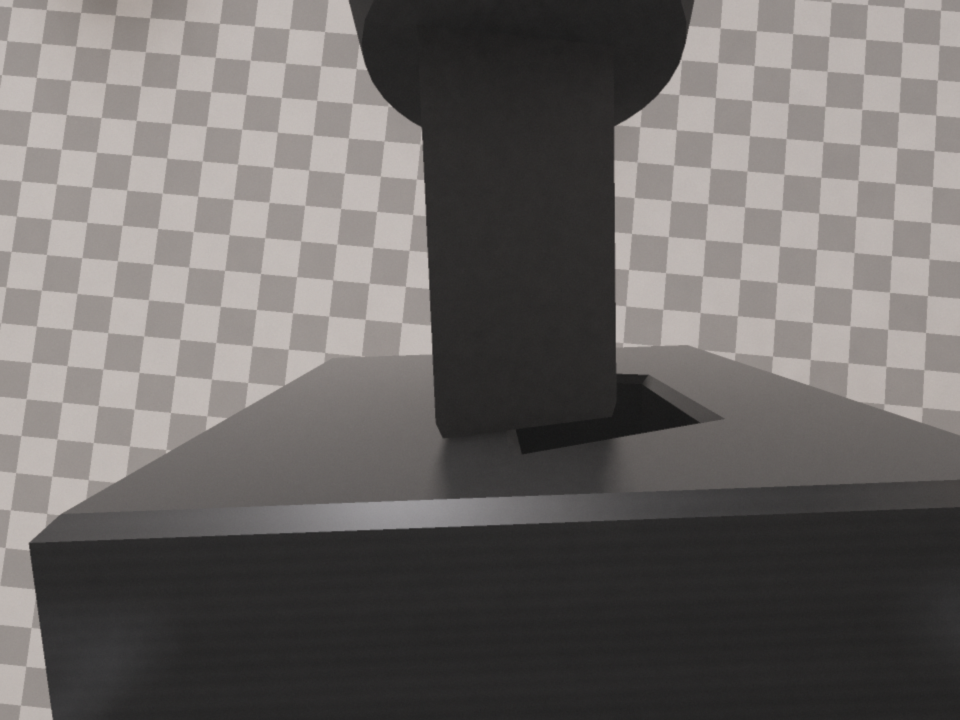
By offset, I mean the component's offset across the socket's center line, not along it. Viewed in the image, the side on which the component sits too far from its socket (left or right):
Left
